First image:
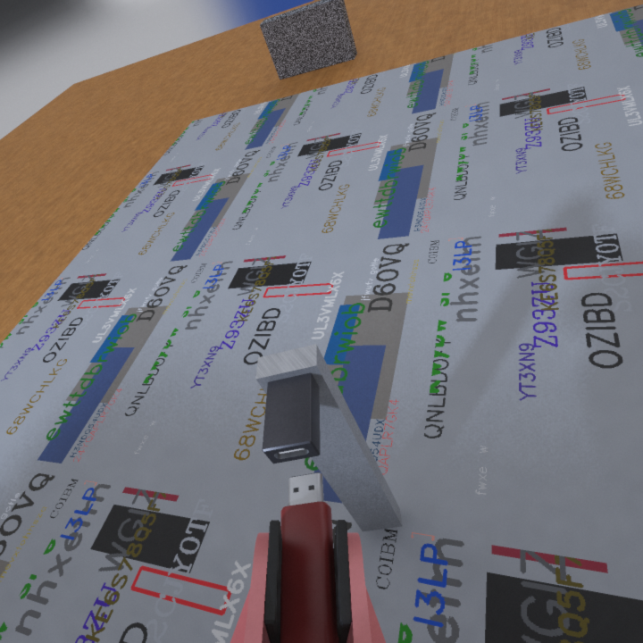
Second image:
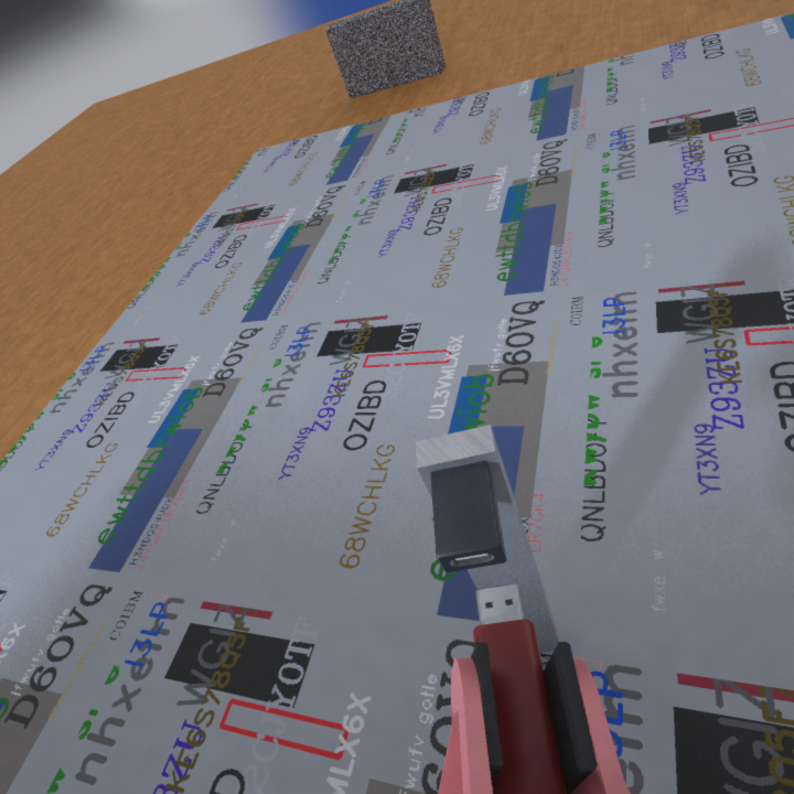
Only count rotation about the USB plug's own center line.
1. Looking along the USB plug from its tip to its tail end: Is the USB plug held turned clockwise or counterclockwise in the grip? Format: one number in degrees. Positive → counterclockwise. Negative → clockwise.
-19
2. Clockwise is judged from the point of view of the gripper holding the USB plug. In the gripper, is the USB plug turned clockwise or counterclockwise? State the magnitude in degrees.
Counterclockwise, 19°
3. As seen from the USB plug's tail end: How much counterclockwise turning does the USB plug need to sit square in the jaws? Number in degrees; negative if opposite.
-19
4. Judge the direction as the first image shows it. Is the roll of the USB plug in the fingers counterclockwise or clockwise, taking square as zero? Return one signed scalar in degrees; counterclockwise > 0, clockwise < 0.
19
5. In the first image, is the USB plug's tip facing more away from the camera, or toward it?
Away
